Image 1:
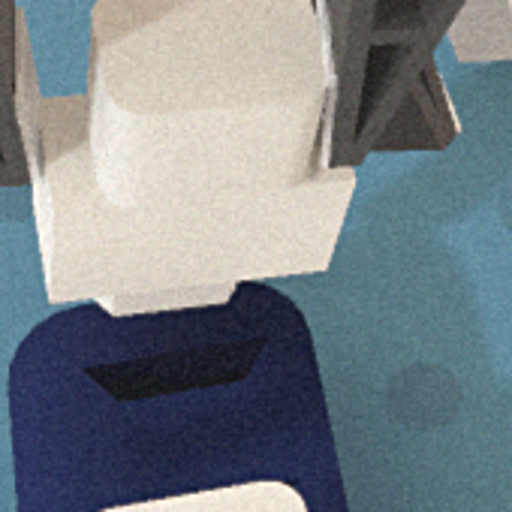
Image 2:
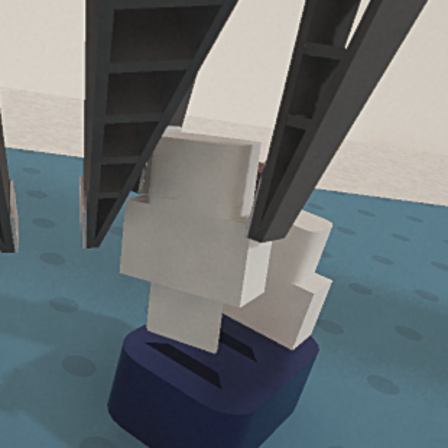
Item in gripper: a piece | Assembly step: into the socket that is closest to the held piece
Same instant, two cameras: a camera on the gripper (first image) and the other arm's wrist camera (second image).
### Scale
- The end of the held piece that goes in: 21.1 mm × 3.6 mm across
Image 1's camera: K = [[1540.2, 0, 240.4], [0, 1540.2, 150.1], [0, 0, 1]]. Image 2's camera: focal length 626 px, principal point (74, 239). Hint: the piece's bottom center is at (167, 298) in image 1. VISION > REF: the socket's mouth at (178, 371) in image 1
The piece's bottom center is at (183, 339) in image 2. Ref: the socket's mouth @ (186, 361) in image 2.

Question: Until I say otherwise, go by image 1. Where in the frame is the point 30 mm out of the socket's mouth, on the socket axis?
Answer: (152, 255)

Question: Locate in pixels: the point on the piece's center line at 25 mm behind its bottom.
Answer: (185, 195)

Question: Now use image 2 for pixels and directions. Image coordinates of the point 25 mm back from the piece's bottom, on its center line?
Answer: (193, 250)

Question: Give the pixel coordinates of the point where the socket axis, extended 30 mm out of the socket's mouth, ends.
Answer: (215, 268)

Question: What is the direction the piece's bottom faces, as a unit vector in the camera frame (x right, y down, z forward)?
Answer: [-0.06, 0.96, 0.27]

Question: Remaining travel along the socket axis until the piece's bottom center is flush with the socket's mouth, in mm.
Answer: 9.5 mm

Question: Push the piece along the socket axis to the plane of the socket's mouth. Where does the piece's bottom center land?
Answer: (174, 368)

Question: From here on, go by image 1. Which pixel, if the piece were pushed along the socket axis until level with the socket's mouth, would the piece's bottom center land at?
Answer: (175, 332)

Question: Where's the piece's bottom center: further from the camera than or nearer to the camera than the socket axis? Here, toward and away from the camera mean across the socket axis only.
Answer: further

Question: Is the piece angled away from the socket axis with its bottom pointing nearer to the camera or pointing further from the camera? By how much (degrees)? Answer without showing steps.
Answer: 3° further

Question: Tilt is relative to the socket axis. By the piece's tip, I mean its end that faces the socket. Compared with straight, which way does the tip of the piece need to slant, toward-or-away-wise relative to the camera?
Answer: Toward the camera

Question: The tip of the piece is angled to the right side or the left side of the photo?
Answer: It is angled to the left side.

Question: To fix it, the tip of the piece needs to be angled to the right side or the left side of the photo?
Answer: It needs to be angled to the right side.

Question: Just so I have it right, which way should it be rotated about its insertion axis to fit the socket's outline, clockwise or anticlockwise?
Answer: Clockwise

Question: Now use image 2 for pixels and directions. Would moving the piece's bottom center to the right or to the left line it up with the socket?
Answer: right
